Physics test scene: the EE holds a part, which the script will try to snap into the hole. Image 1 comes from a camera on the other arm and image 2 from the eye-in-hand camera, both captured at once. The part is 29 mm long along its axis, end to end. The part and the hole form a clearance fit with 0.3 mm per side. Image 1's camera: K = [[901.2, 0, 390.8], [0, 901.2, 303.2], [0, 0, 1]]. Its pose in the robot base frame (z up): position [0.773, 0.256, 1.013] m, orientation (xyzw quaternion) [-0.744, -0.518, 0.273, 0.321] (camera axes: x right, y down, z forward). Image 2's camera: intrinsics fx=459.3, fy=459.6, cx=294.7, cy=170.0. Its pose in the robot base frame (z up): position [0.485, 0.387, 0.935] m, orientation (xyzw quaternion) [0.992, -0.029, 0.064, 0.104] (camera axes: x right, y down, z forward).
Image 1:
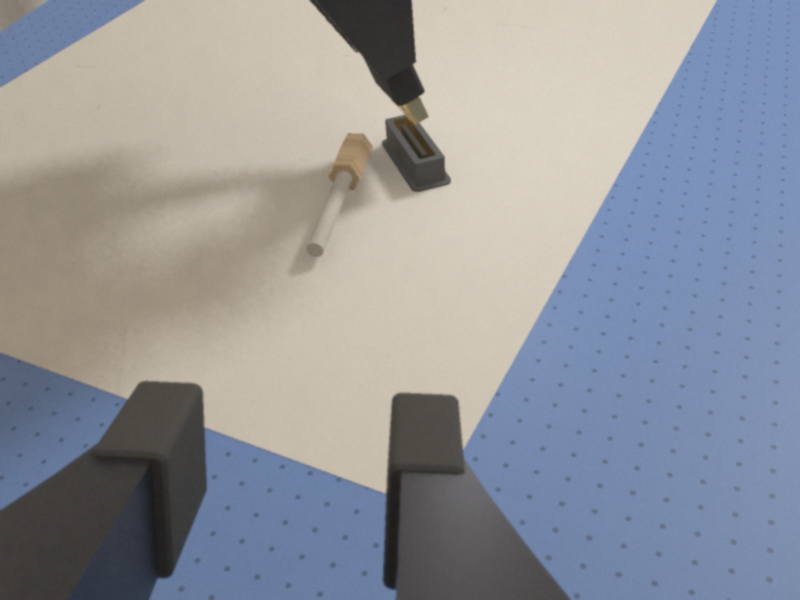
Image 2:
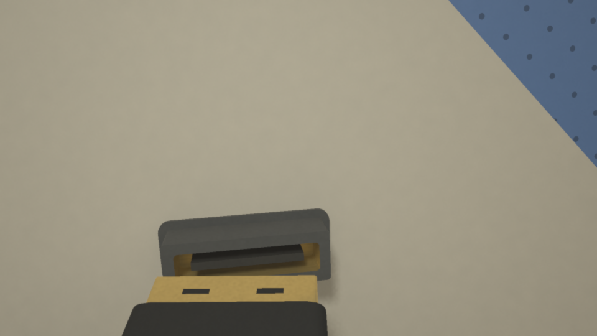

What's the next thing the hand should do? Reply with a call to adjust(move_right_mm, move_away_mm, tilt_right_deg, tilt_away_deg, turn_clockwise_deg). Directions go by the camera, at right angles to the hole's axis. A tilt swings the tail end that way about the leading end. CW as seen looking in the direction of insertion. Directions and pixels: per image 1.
adjust(0.8, -2.4, 20, -3, 0)
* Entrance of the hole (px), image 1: (413, 137)
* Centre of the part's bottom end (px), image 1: (409, 108)
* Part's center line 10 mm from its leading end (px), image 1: (398, 85)
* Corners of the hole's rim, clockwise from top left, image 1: (392, 120), (408, 116), (436, 155), (419, 159)
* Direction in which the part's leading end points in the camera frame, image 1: [0.41, 0.73, 0.55]
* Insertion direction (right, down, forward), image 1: [0.07, 0.76, 0.64]
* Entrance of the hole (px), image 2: (248, 263)
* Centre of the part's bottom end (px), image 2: (237, 286)
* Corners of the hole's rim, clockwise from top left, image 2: (172, 255), (319, 242), (320, 270), (175, 284)
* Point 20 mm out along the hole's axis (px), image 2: (252, 308)
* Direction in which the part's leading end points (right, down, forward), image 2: [0.02, -0.50, 0.86]
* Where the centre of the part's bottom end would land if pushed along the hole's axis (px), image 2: (236, 264)
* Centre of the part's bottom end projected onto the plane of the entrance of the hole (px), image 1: (411, 134)
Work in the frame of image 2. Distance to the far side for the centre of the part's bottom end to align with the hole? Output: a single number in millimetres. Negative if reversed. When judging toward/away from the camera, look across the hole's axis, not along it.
-0.1
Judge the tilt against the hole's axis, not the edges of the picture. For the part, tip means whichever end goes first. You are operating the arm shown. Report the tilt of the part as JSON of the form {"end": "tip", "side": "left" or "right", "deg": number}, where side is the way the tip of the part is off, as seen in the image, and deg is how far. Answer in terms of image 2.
{"end": "tip", "side": "right", "deg": 9}
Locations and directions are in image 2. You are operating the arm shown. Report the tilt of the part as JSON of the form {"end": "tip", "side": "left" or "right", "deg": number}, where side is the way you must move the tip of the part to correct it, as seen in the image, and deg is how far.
{"end": "tip", "side": "left", "deg": 9}
